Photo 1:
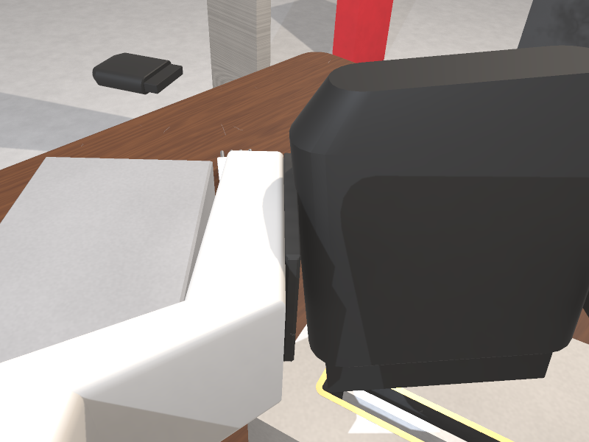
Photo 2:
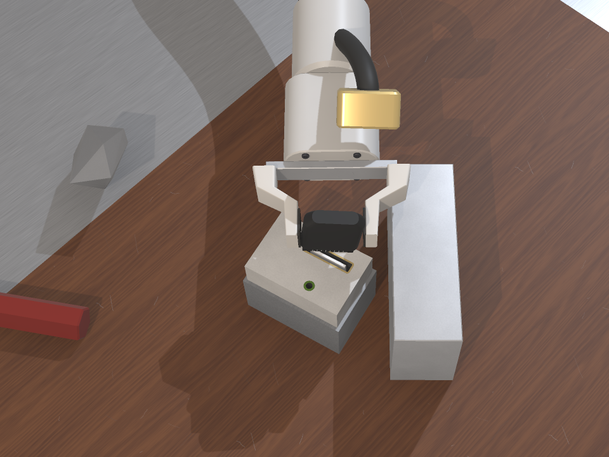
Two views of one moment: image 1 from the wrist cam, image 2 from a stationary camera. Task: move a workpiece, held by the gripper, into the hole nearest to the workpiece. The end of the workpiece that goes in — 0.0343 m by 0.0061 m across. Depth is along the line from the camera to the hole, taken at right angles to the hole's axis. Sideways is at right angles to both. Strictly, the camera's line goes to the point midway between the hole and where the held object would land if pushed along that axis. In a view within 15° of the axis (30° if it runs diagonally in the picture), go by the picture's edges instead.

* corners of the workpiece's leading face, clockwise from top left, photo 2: [302, 242], [353, 244], [353, 252], [302, 250]
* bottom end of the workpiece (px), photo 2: [327, 247]
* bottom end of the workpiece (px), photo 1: [431, 370]
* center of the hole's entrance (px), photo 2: [327, 256]
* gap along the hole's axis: 15 mm
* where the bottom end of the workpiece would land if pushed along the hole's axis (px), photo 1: [414, 416]
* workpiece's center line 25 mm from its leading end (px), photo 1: [445, 251]
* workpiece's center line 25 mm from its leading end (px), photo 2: [331, 233]

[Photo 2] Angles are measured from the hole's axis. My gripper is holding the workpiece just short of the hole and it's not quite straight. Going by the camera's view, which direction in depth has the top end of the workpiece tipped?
Toward the camera
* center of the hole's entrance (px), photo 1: [415, 418]
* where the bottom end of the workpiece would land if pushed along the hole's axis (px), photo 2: [328, 257]
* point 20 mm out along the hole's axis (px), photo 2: [327, 243]

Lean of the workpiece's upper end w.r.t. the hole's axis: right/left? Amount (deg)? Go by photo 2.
right, 7°

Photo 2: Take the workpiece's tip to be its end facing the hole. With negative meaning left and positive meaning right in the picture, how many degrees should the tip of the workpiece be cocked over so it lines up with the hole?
7°

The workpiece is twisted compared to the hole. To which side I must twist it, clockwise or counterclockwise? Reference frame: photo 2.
Clockwise

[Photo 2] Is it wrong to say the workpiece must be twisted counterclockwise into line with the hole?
Yes
